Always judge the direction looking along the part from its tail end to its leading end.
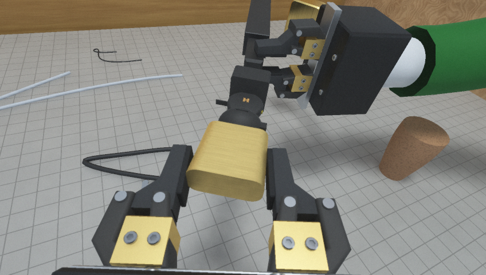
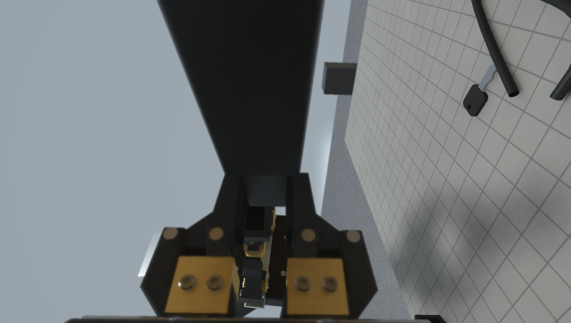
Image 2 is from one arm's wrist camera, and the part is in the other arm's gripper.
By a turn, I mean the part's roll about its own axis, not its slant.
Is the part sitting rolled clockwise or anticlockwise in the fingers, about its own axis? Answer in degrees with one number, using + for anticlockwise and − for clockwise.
-5
